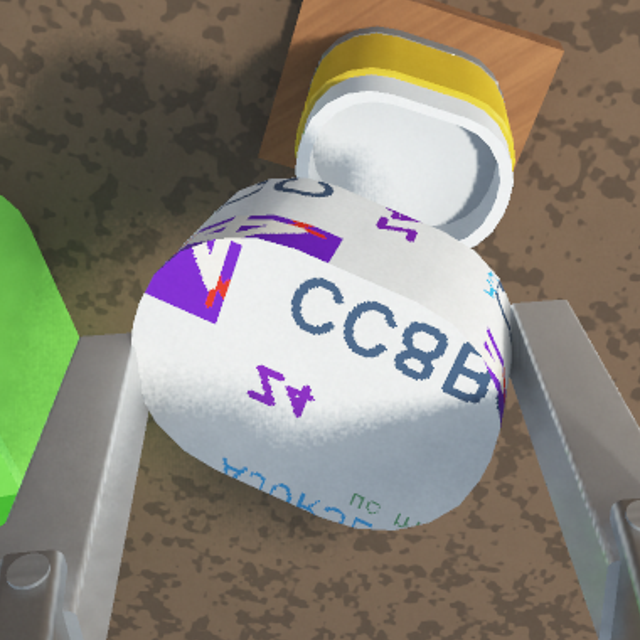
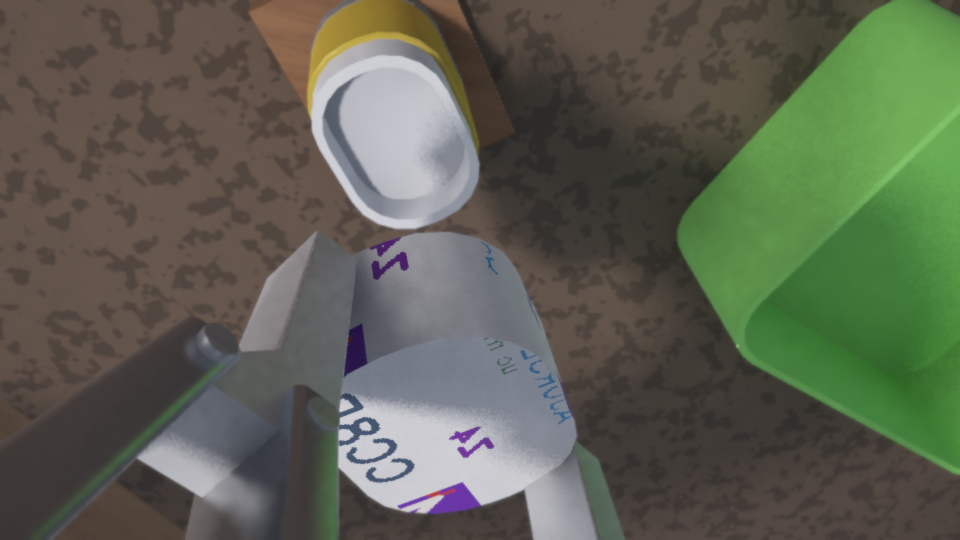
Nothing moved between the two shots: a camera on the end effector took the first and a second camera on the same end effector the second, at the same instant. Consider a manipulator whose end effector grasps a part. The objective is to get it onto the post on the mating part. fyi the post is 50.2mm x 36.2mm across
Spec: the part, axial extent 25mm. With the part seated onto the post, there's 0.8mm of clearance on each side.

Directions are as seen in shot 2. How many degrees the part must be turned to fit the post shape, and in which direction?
2° counterclockwise
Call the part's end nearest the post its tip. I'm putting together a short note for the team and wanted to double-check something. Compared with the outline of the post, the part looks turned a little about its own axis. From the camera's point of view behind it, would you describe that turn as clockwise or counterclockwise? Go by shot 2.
Clockwise
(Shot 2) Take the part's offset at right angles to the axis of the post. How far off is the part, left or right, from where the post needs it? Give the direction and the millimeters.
2.7 mm right
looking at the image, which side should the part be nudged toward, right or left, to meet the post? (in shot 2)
left
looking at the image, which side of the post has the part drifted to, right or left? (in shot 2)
right
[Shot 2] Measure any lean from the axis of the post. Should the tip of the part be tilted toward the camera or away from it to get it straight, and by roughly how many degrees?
Away from the camera, 10°
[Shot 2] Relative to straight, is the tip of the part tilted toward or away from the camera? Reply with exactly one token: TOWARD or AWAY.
TOWARD
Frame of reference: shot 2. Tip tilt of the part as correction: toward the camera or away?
As correction, the tip should be tilted 10° away from the camera.
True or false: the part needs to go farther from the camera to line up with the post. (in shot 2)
False
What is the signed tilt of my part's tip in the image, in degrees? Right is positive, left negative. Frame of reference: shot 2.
-4°
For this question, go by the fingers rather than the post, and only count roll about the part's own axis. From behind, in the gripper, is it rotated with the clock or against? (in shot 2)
with
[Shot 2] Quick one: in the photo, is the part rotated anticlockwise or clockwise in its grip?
It's rotated clockwise in its grip.
